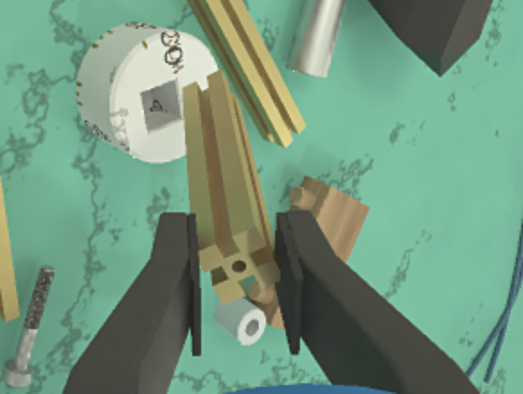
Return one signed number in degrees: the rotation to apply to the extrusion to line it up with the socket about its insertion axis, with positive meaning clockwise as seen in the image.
19
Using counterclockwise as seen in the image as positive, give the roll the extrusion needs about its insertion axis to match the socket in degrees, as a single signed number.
-19
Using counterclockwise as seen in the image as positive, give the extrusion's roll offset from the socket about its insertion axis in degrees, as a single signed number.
19
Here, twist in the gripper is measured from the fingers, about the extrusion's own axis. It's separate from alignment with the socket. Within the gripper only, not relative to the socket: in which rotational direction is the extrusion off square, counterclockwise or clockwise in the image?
Counterclockwise
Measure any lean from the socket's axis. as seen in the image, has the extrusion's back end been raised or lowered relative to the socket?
it's been lowered.
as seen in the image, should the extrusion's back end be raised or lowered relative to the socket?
it should be raised.
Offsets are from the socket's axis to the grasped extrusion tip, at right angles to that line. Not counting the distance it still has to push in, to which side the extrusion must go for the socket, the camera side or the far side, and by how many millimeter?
To the camera side, 1.8 mm.
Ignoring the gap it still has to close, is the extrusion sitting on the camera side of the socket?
No
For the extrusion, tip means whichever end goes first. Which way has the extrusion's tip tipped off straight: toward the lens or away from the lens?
Away from the lens, by 28°.
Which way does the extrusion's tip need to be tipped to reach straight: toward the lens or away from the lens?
Toward the lens, by 28°.
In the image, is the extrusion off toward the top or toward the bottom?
Top
